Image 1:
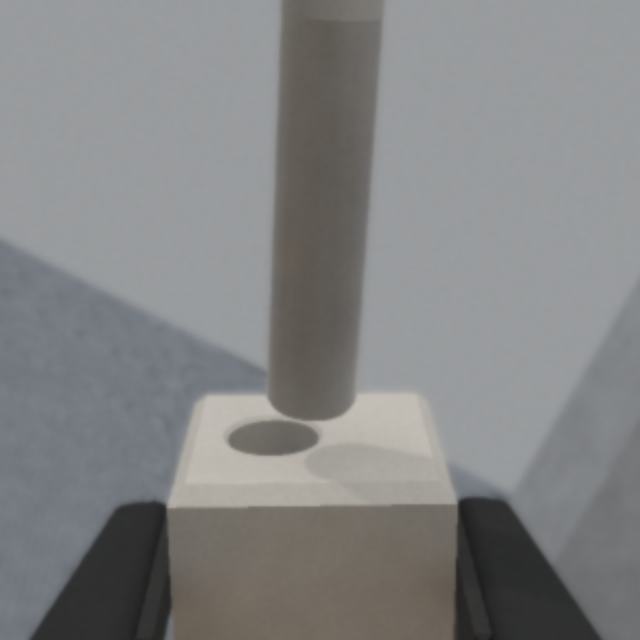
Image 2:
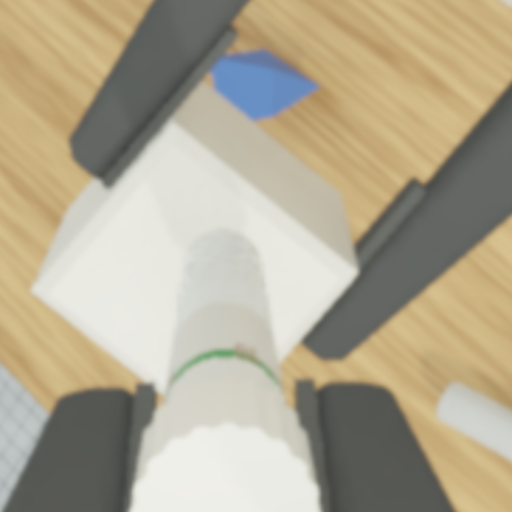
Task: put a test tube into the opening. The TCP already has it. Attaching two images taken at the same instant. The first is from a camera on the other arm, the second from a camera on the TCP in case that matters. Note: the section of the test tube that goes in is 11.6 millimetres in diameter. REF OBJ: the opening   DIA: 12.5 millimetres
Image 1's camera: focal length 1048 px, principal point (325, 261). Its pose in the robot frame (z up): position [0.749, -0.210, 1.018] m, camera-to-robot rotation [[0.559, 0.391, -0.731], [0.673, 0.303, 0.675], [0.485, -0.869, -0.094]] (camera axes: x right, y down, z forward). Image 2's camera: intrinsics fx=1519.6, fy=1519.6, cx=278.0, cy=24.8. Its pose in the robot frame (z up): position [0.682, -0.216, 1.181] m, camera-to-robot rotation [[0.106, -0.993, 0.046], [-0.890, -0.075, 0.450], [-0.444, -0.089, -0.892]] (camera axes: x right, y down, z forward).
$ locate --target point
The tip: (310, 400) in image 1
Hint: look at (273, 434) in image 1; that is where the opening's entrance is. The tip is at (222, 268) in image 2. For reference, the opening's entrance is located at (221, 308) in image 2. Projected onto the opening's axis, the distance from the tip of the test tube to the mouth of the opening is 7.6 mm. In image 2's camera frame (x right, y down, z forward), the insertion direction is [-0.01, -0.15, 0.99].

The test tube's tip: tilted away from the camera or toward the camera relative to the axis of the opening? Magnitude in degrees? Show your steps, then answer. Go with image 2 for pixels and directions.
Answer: Tip at (222, 268)
50 mm back along its center line: (223, 357)
If it were straight, that would be at (212, 411)
The difference has a component of 53.2 px toward the camera
At about 8.76 px/mm, that's 53.2 / 8.76 = 6.1 mm
Its back end leans asin(6.1 / 50) = 7° that way, so its tip points away from the camera
Answer: 7° away
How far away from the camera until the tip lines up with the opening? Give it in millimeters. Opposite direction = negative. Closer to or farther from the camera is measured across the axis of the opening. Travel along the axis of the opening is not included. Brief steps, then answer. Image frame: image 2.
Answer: Image 2: tip at (222, 268), opening at (221, 308)
Image 1: tip at (310, 400), opening at (273, 434)
Let g be the gap along the axis, d the offset away from image 2's camera, and s the offset to the right in image 2
s ≈ -0.3 mm
In image 2 it looks -5.5 mm out along the axis: 0.33 g + 0.94 d = -5.5
In image 1 it looks 4.1 mm out along the axis: 0.91 g + 0.34 d - 0.23 s = 4.1
Solving: g = 7.6 mm, d = -8.5 mm
Answer: 8.5
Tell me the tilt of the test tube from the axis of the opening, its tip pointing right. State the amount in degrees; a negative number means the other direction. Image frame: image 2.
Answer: -1
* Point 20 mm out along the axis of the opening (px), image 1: (270, 293)
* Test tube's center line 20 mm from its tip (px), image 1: (318, 255)
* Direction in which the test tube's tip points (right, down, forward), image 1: [-0.05, 0.93, 0.36]
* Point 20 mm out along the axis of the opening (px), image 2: (218, 358)
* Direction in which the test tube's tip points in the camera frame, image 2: [-0.04, -0.03, 1.00]
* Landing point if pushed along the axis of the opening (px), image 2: (223, 252)
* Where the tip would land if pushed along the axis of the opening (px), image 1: (311, 455)
